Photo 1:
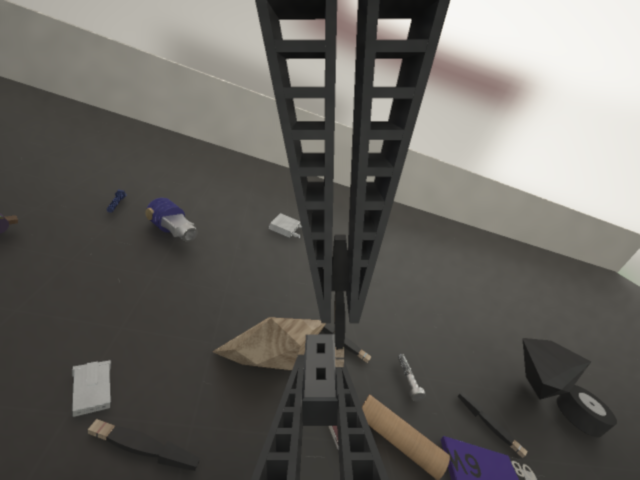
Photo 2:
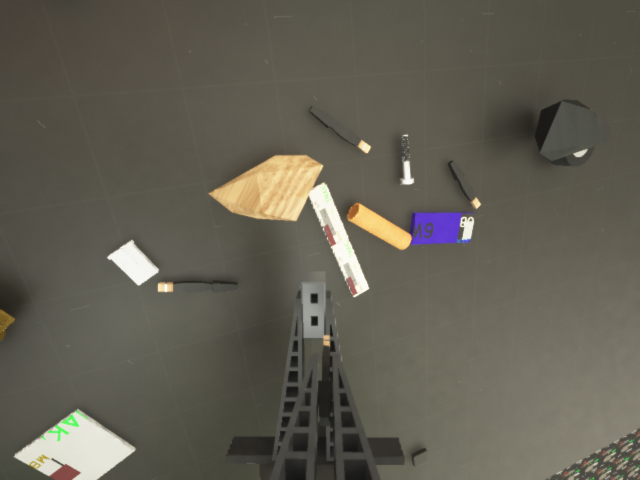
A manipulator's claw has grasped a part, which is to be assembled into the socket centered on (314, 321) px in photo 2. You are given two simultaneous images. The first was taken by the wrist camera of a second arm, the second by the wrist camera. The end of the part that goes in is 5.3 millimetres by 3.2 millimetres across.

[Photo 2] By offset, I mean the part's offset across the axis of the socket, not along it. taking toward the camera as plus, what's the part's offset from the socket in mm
-4 mm
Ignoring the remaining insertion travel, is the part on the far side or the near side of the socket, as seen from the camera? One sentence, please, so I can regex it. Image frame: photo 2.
It is on the far side.
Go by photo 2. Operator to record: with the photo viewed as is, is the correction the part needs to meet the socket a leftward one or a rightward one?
Leftward
